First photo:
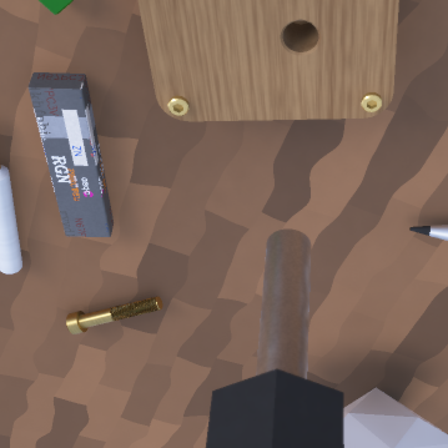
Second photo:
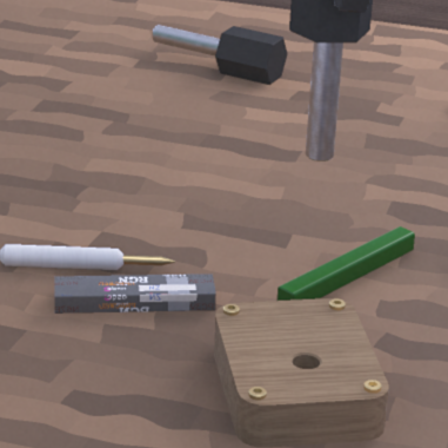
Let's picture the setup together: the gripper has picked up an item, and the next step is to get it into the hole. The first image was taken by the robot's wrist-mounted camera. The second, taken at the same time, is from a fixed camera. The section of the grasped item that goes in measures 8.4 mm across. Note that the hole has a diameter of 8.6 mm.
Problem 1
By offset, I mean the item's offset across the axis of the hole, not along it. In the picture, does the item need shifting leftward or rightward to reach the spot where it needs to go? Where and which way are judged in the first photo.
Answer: It needs shifting rightward.
